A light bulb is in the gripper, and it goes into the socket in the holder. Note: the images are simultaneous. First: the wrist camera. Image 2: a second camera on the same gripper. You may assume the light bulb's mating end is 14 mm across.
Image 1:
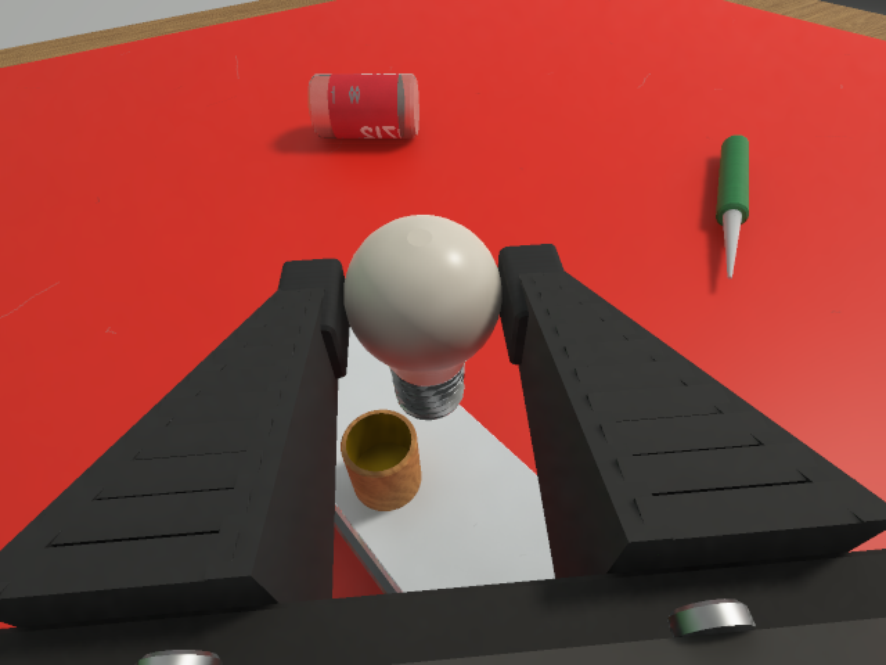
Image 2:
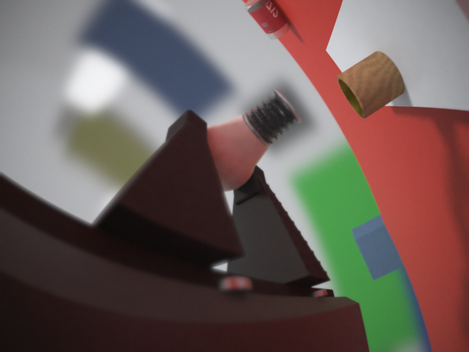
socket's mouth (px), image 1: [378, 441]
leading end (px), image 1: [429, 390]
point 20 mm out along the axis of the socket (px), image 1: [366, 390]
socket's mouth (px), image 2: [350, 97]
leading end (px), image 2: [289, 104]
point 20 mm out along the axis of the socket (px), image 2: [305, 126]
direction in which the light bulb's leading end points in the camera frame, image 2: [0.74, -0.56, -0.37]
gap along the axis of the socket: 20 mm
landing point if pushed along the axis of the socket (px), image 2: [339, 71]
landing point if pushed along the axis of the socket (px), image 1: [433, 441]

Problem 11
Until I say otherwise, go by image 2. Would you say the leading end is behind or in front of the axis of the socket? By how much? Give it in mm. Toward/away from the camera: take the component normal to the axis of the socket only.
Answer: 9 mm in front

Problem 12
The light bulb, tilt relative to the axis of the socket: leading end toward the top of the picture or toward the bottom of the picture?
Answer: up

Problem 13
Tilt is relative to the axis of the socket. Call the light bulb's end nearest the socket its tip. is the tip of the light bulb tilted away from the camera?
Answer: yes

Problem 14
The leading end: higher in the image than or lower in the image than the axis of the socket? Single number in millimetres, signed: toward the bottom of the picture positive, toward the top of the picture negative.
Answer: -9

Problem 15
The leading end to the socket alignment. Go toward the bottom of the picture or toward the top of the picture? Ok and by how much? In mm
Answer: 9 mm down

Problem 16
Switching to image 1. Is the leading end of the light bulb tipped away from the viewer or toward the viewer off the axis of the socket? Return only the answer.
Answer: away

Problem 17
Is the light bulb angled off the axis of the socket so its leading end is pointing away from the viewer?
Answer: yes
